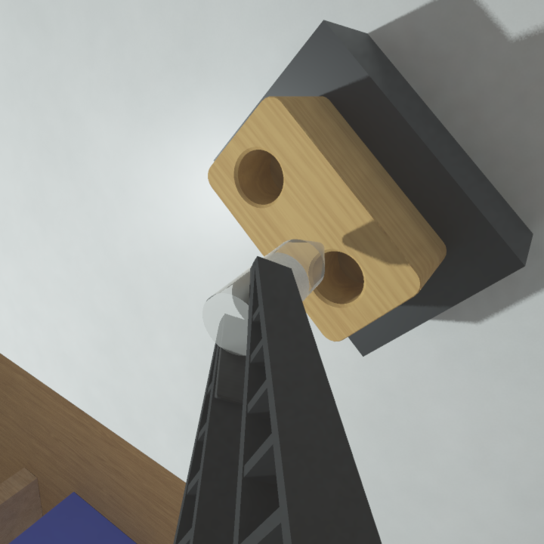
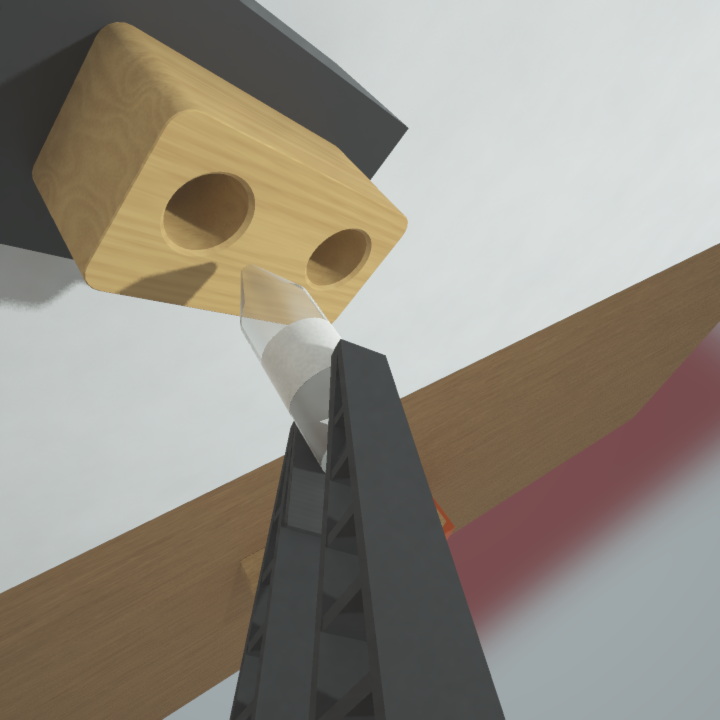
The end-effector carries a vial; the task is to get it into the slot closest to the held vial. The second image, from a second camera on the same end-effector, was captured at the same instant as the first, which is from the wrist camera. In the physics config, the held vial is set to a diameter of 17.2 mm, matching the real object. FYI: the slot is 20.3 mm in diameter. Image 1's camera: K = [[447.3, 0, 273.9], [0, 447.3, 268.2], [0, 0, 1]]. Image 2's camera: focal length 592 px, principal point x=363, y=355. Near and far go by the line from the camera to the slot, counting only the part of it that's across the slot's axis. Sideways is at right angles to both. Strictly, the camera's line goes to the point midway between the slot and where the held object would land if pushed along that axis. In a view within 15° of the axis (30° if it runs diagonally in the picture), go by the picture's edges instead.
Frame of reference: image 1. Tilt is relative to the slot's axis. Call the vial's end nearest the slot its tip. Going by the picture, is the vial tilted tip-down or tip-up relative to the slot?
tip-up
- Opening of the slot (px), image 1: x=336, y=279
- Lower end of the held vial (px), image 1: x=318, y=247
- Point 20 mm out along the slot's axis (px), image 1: x=310, y=299
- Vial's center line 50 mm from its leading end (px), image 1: x=240, y=316
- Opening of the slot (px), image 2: x=209, y=216
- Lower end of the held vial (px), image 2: x=249, y=271
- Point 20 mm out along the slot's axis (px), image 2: x=250, y=272
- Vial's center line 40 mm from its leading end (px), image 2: x=326, y=391
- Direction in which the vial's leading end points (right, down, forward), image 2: [-0.50, -0.68, 0.54]
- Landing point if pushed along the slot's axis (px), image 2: x=234, y=251
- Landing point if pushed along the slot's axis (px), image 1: x=328, y=242
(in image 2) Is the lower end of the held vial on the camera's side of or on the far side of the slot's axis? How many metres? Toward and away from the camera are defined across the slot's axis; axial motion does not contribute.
Far side, 0.0138 m
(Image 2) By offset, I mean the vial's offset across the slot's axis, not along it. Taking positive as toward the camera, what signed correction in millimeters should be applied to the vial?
+13.8 mm
